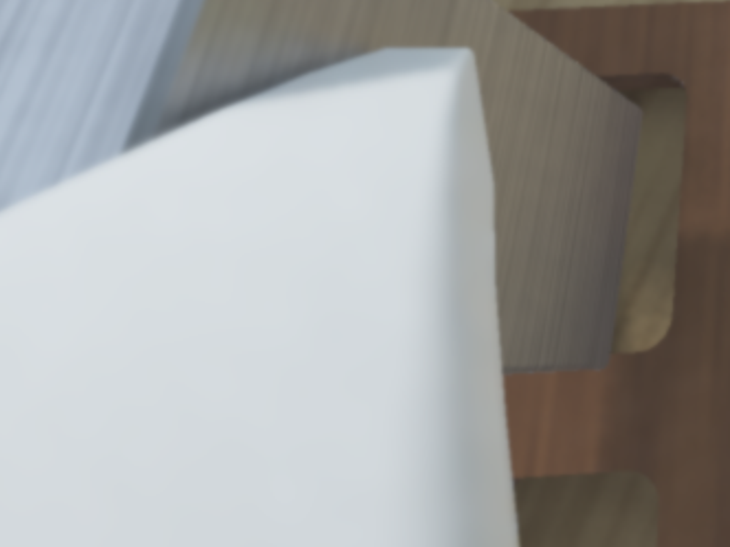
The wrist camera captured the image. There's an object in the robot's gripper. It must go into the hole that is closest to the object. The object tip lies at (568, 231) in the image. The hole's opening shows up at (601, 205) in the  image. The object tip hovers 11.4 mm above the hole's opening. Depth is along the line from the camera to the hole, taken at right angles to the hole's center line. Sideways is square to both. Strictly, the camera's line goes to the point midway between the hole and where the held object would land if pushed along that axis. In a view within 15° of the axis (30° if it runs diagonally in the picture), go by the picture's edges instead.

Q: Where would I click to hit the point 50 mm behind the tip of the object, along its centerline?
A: (254, 139)

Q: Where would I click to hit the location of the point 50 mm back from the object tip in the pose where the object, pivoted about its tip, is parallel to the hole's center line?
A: (301, 132)

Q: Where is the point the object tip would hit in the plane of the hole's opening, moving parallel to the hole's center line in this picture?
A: (600, 243)

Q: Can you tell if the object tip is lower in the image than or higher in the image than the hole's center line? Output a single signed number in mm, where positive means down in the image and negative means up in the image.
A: +4

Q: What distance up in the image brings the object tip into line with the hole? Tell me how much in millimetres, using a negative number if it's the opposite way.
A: +4

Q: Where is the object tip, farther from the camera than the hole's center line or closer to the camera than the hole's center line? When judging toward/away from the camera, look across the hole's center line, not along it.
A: Closer

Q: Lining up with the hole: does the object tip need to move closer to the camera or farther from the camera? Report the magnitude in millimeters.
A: Farther, 2 mm

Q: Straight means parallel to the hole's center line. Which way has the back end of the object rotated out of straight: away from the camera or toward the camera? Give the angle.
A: Away from the camera, 3°

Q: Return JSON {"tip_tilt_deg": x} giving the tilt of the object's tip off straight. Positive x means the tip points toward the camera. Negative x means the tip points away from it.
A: {"tip_tilt_deg": 3}

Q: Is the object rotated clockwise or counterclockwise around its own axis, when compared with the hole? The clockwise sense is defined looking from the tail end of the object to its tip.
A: Clockwise
